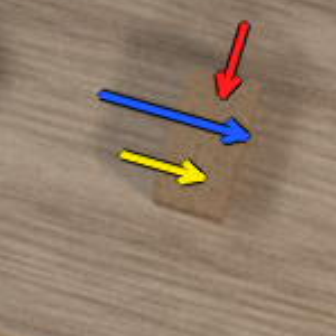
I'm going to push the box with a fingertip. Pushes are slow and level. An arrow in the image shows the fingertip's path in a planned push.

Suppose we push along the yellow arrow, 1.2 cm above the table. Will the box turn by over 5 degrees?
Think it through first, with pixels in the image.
The push goes from (123, 154) to (200, 177).
In the image, it goes mostly right.
The center of mass is at (207, 146).
The push's line passes below the center of mass.
Pushing right, below the center of mass, turns it counterclockwise.
Answer: Yes.
